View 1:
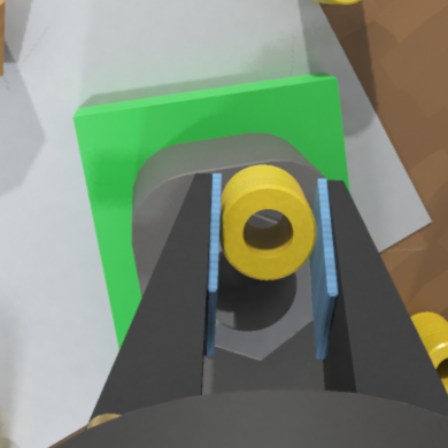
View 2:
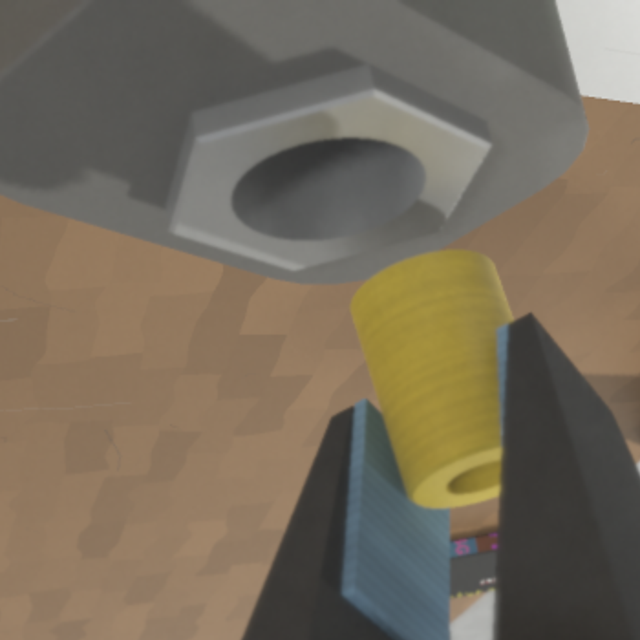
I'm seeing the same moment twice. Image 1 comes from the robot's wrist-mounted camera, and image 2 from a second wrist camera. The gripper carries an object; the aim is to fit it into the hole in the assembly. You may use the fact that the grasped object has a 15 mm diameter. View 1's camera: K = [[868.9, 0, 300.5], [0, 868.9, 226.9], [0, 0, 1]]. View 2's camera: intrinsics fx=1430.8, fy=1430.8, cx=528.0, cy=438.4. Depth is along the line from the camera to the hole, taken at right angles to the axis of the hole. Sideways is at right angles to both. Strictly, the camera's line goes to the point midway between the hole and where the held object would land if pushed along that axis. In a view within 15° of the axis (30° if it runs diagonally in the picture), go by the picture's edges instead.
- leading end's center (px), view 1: (262, 207)
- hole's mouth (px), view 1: (250, 286)
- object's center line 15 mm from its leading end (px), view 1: (266, 225)
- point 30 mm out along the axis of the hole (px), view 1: (274, 349)
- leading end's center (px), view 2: (423, 290)
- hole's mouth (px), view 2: (329, 192)
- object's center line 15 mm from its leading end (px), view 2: (467, 425)
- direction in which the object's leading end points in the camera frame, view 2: [-0.31, -0.89, 0.33]
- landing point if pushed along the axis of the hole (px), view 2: (415, 252)
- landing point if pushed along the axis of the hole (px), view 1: (259, 201)
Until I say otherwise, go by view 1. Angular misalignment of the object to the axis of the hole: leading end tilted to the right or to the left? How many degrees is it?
4° right
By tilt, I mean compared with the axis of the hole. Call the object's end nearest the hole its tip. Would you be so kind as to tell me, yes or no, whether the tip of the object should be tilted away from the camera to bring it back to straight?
No
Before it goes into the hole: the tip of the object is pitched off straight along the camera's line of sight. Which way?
Away from the lens
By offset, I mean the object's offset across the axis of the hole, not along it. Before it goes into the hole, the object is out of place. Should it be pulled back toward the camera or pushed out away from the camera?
Pushed out
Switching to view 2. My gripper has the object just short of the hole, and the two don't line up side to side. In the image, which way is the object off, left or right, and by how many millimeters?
Right, 6.8 mm
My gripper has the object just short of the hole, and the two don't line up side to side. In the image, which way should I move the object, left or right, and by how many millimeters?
Left, 6.8 mm
